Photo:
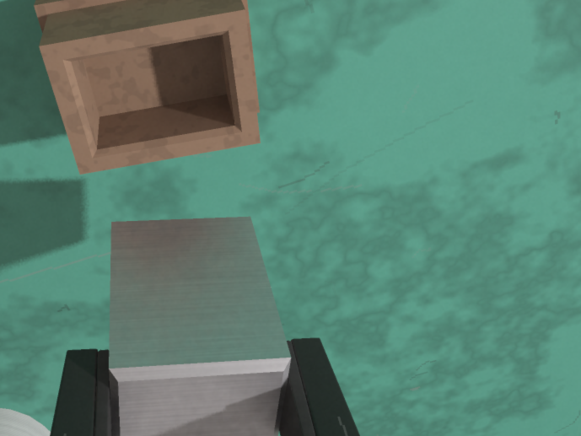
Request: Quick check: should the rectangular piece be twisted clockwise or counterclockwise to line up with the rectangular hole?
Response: counterclockwise
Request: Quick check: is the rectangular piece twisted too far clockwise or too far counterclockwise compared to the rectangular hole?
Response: clockwise
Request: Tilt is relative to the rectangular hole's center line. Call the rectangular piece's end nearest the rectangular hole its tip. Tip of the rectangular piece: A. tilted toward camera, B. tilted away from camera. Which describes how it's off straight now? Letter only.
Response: B
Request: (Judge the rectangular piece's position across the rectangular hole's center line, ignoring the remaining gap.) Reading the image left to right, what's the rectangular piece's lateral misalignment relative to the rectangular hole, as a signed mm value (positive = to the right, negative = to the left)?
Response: +1.8 mm
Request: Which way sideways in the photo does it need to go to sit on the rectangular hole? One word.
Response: left
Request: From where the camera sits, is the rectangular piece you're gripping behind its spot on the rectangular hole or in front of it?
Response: Behind
